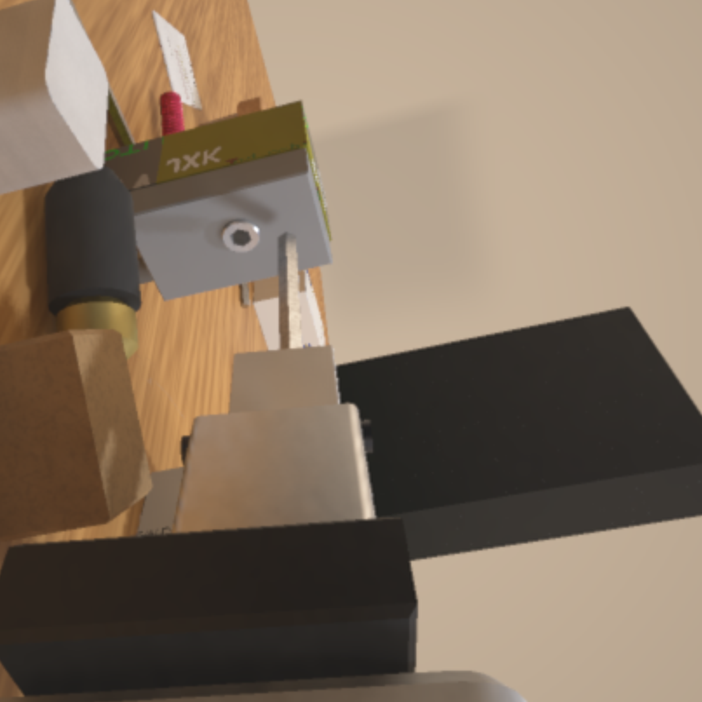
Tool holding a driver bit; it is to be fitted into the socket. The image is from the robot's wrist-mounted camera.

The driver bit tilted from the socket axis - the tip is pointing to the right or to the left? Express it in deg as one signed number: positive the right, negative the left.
+1
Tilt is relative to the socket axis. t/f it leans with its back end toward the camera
true
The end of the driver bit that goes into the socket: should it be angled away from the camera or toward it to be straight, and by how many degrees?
Toward the camera, 7°
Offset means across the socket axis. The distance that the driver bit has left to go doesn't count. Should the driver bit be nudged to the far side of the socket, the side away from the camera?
Yes
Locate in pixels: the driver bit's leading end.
(287, 240)
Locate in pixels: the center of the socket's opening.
(240, 237)
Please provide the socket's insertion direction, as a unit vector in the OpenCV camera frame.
[-0.04, -0.70, 0.72]
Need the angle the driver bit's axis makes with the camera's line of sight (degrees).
30
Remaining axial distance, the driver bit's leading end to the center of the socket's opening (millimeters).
6.2 mm
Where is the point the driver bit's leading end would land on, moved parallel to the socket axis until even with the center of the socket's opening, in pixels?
(286, 227)
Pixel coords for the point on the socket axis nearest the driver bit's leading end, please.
(240, 250)
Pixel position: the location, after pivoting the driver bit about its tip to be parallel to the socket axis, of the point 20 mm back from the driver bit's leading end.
(290, 285)
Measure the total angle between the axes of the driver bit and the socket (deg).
7
